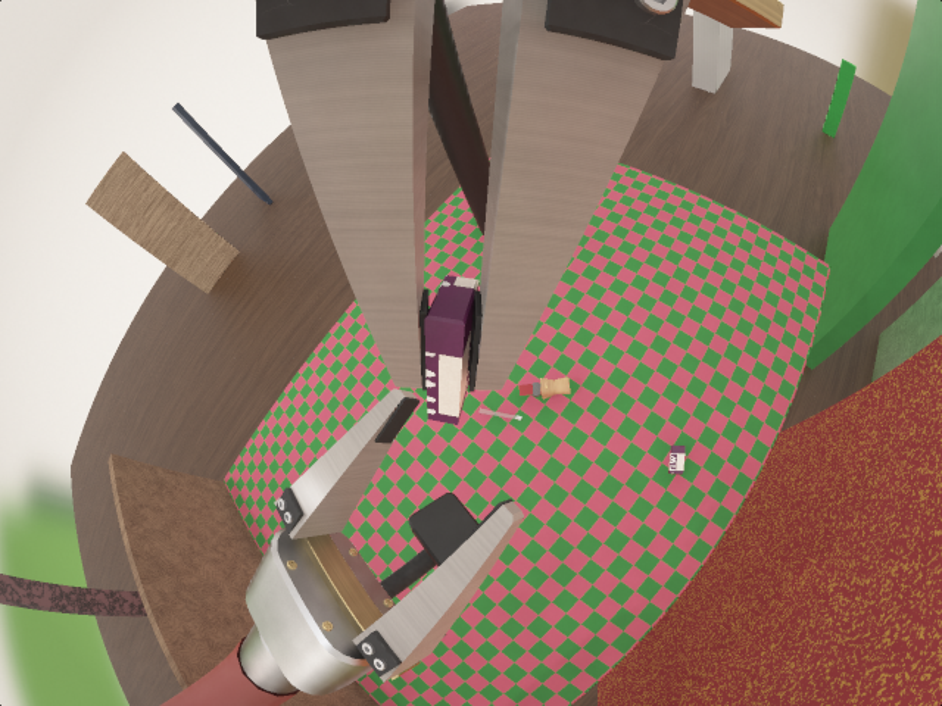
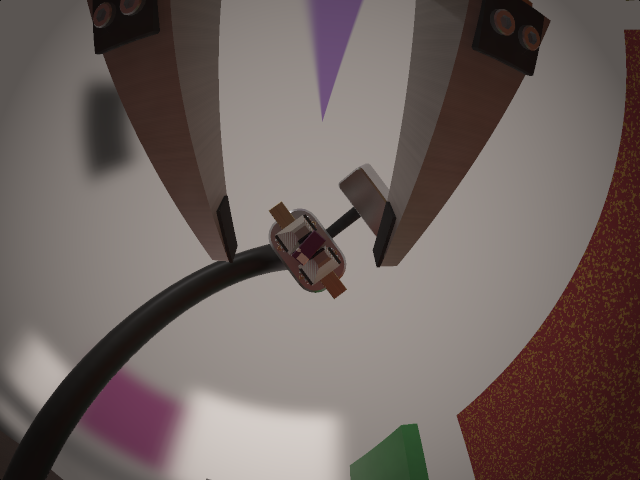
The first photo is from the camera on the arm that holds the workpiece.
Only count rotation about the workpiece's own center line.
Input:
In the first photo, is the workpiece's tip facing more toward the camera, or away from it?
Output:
Away
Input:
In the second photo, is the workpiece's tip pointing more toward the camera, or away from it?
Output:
Toward
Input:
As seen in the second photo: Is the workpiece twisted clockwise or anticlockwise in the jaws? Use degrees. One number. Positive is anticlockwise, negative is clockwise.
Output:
11.6
